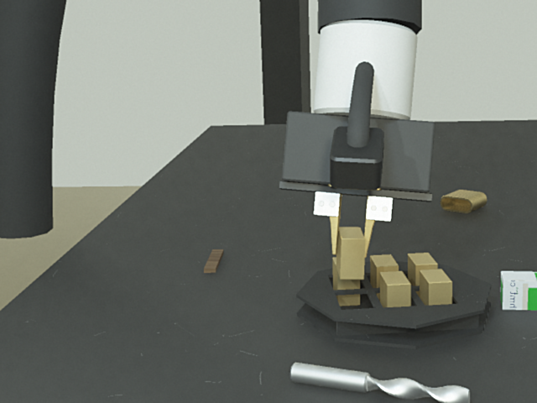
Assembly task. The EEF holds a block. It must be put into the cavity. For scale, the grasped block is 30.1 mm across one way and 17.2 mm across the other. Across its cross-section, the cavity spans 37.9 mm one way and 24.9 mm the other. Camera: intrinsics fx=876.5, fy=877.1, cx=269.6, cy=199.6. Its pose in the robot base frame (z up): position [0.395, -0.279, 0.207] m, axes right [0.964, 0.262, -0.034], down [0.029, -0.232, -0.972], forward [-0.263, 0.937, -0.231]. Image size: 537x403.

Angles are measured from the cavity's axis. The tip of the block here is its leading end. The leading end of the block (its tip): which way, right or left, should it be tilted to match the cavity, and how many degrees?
Right, 3°

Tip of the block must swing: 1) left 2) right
2

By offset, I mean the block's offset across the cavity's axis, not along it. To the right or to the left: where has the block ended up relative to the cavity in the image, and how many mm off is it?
To the left, 3.3 mm

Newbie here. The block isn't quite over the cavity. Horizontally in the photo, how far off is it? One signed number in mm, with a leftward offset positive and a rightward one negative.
+3.3 mm

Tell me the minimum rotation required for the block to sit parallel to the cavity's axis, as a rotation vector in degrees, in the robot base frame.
[0, -3, 0]

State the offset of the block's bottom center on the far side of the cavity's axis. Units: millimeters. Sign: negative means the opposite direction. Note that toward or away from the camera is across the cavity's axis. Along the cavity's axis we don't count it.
-0.3

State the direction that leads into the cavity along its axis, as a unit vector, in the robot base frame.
[0.00, 0.00, -1.00]

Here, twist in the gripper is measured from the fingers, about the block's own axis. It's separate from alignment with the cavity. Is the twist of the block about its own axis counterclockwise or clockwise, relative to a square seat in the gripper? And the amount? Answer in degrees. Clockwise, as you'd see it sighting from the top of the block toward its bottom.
Counterclockwise, 10 degrees

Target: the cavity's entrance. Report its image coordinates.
(354, 300)

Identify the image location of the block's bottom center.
(349, 273)

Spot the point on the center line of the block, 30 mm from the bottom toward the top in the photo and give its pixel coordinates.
(351, 234)

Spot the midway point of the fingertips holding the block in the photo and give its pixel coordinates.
(349, 256)

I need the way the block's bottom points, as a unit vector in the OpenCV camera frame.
[-0.02, 0.97, 0.25]

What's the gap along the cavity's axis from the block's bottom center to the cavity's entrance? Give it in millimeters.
21.3 mm

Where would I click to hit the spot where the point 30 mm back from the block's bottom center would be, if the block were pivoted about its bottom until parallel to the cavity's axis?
(349, 233)

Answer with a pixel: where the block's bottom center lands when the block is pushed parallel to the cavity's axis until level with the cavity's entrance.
(350, 300)

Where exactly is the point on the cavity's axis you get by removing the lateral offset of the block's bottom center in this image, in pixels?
(354, 272)
